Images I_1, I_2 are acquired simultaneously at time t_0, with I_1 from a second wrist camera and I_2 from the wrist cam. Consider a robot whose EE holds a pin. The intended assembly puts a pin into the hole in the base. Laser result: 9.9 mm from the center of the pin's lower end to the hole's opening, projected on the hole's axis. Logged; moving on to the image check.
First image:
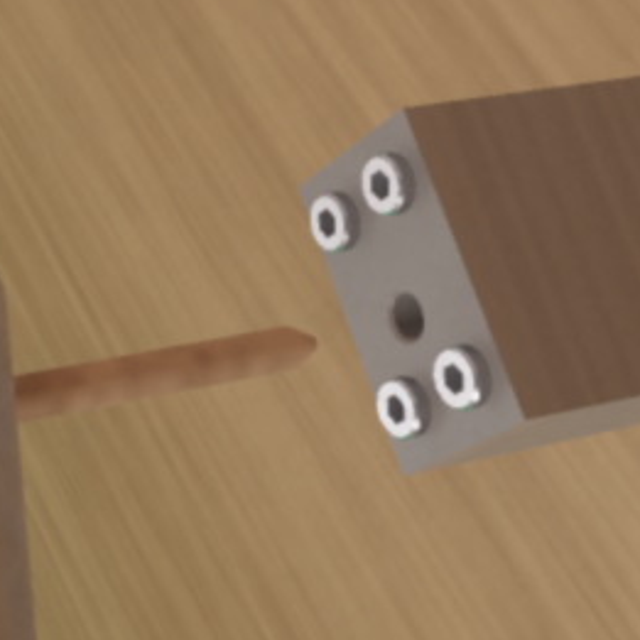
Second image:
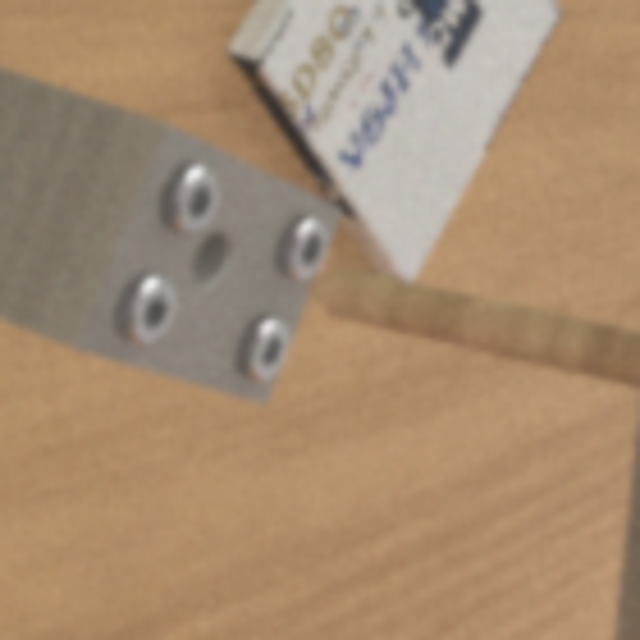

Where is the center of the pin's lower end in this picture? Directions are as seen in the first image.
[314, 343]
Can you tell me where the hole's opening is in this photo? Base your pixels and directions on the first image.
[405, 316]
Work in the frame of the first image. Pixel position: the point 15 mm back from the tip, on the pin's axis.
[163, 371]
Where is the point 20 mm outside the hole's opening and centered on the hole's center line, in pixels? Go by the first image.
[221, 350]
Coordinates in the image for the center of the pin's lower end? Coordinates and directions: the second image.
[311, 285]
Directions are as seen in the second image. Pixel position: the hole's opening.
[212, 260]
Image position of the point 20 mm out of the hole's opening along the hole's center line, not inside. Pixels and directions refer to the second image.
[418, 334]
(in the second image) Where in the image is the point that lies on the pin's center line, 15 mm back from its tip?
[479, 323]
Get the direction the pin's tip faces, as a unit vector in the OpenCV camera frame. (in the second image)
[-0.92, -0.17, 0.34]
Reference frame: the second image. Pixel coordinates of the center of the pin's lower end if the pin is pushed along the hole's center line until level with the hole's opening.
[211, 250]
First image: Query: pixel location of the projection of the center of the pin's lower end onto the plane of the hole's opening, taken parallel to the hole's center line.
[403, 326]
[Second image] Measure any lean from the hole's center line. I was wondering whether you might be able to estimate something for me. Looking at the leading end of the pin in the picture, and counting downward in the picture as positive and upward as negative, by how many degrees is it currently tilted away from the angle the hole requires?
+6°
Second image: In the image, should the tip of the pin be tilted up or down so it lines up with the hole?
up
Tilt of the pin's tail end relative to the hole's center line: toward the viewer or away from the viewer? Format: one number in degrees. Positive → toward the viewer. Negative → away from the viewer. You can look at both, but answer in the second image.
-1
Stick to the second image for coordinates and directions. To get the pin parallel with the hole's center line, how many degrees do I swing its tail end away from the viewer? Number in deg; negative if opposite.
-1
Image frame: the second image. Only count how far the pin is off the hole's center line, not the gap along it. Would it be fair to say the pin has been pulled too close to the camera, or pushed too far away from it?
pulled
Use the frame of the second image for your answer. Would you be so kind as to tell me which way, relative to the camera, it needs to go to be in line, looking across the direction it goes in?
Away from the camera
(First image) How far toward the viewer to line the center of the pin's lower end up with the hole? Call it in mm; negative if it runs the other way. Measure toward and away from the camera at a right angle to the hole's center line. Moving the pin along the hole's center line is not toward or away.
0.5
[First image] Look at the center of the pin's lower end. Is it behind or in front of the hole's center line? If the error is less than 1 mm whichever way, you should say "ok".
ok
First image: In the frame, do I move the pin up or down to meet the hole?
up
